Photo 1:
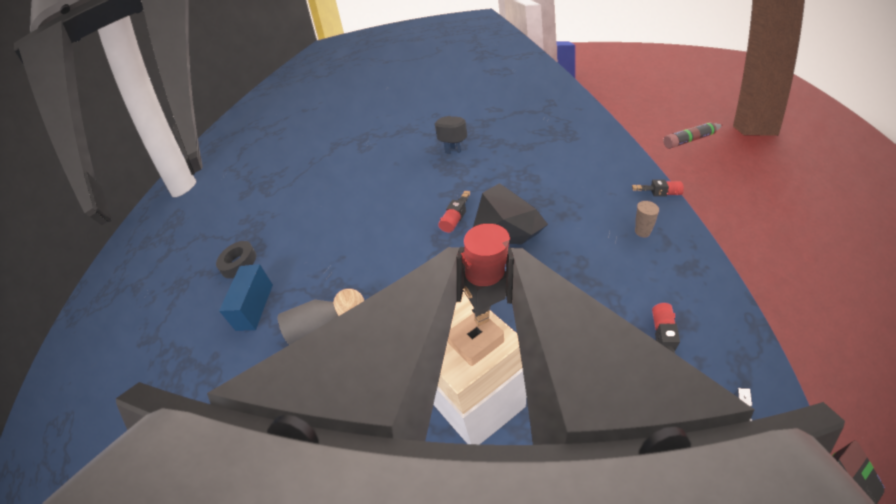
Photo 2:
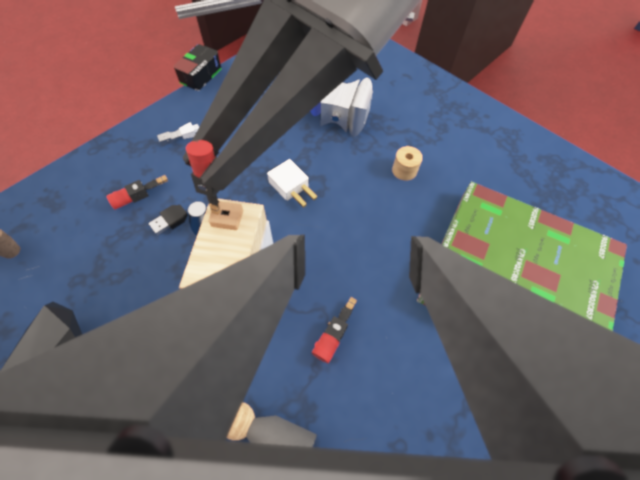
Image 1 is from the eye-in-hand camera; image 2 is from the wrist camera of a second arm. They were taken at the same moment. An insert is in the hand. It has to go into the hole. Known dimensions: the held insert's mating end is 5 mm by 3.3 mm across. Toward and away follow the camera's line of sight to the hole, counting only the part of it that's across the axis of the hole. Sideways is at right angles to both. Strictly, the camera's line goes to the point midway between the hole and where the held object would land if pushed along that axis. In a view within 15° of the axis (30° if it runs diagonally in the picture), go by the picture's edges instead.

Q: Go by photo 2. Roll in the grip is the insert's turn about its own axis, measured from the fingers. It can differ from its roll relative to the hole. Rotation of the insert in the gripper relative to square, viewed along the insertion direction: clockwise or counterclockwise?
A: Counterclockwise

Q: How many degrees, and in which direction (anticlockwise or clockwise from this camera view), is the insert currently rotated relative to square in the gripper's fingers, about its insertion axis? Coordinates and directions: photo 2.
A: 30°, anticlockwise

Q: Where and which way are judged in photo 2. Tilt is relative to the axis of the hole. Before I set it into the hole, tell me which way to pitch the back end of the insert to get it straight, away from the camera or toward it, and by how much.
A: Toward the camera by 8°

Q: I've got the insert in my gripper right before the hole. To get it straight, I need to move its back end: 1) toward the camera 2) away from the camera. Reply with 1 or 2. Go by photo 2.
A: 1

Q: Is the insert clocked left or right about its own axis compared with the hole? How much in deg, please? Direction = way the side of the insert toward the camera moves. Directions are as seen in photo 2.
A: Left, 12°

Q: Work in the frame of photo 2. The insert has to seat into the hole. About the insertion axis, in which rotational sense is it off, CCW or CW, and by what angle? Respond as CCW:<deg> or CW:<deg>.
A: CW:12
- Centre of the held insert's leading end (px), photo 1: (481, 321)
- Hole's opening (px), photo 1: (474, 332)
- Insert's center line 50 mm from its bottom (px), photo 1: (486, 241)
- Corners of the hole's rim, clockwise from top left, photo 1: (466, 334), (476, 326), (482, 331), (472, 339)
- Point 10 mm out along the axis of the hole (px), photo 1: (472, 318)
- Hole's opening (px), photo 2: (225, 212)
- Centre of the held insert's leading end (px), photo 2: (216, 212)
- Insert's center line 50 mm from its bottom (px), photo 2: (199, 149)
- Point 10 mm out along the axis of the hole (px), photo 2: (221, 204)
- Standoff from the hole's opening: 1.6 mm
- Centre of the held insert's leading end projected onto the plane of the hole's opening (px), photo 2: (216, 213)
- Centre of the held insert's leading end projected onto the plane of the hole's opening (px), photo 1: (481, 323)

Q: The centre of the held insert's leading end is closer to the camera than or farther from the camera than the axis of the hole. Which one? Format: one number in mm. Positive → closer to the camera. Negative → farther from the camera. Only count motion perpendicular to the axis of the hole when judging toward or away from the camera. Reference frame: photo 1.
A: -4.2

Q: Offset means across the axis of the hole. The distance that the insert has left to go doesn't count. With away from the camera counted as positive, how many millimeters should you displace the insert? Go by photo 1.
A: -4.2 mm
